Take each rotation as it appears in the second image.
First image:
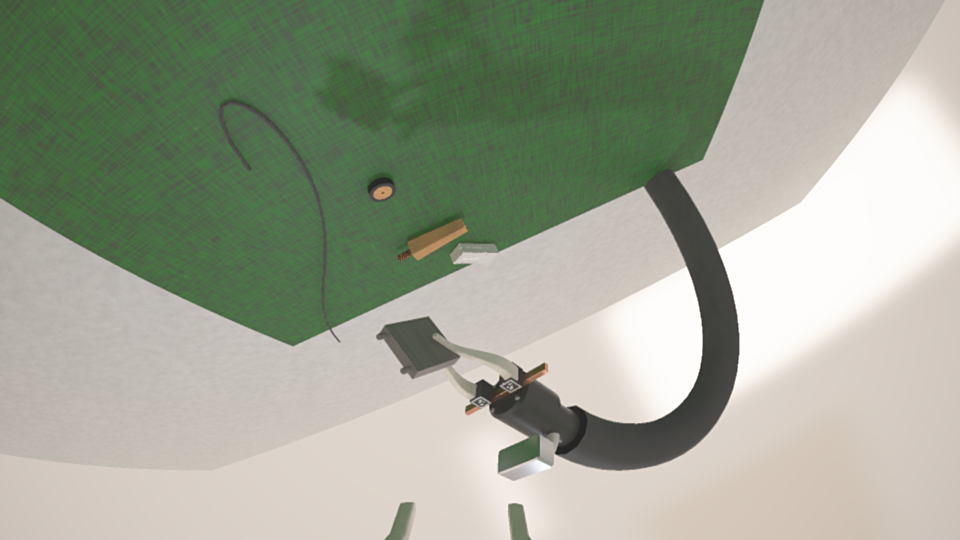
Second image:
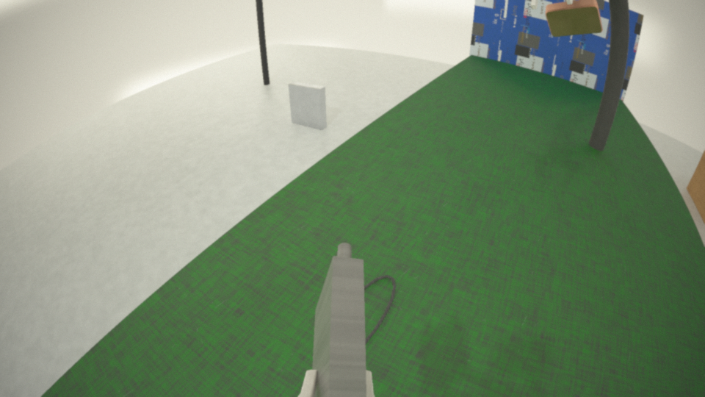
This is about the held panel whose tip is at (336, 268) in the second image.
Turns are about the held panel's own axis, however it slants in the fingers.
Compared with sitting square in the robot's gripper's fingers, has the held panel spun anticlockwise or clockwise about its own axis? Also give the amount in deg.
12.9 degrees clockwise

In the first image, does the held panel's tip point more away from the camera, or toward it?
Toward

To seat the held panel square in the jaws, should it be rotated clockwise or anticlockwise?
Anticlockwise
